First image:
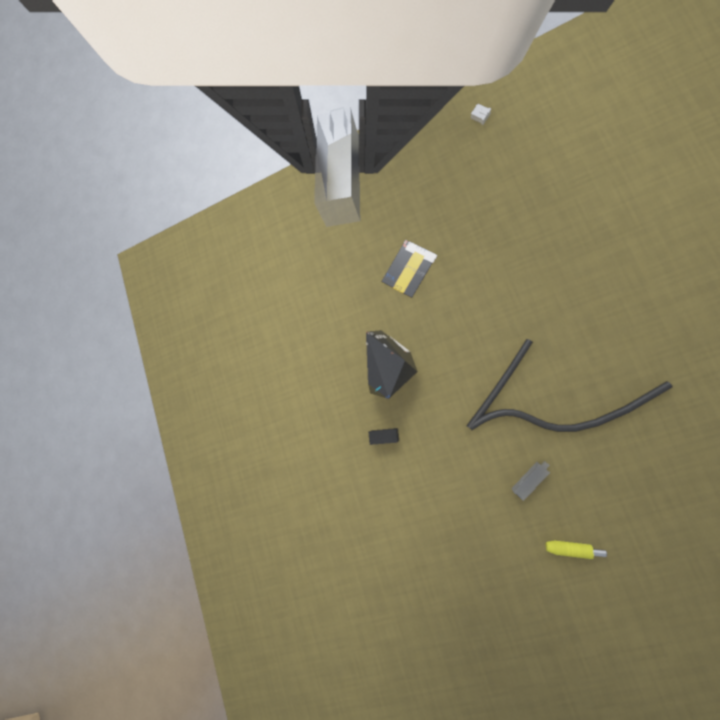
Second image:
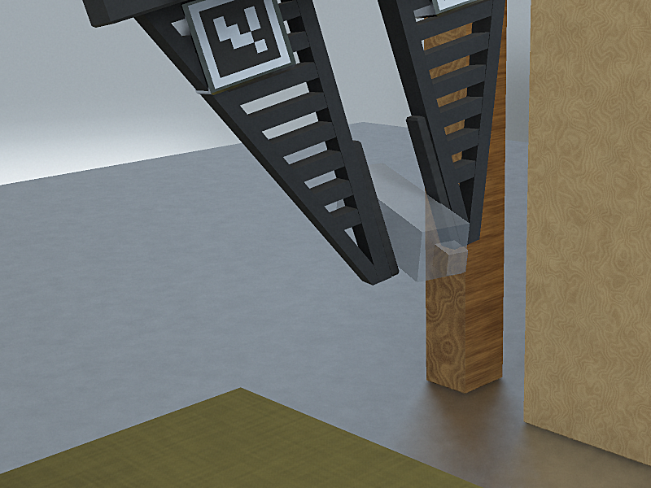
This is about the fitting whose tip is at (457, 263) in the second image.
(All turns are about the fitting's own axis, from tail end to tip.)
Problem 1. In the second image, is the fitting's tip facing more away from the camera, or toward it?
toward
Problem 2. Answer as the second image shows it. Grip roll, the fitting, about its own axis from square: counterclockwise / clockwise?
clockwise
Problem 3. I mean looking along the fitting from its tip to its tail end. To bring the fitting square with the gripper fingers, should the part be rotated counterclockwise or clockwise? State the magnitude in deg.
counterclockwise, 14°
